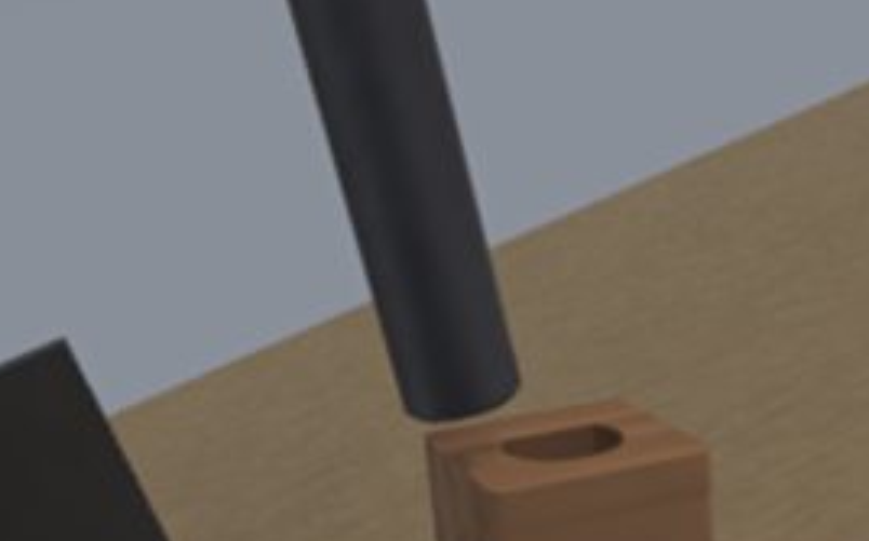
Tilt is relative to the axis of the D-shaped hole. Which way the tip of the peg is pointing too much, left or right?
It points too much to the right.
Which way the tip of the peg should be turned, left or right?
It should be turned to the left.
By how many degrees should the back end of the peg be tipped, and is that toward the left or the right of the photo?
9°, toward the right.
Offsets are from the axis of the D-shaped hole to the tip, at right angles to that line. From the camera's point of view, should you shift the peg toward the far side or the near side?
The far side
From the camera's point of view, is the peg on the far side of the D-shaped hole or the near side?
The near side
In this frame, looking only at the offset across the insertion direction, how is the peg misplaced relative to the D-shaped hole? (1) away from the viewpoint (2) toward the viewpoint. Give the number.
2
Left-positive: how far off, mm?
7.4 mm
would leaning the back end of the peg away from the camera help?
yes
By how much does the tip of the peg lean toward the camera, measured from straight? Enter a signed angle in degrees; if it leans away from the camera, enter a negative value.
-3°
